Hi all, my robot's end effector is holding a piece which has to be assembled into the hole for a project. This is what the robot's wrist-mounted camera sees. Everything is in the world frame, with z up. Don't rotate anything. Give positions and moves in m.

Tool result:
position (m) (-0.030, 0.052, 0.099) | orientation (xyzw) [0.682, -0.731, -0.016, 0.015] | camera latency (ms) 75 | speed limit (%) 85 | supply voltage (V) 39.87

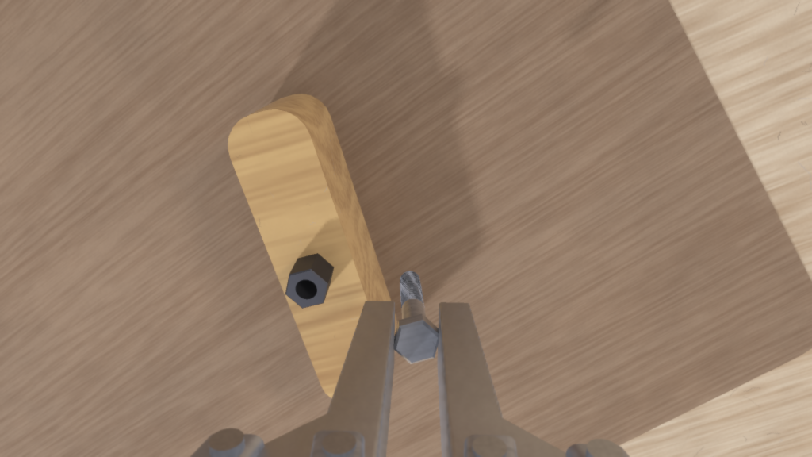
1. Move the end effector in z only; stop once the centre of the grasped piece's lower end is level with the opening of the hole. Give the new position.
(-0.030, 0.052, 0.091)
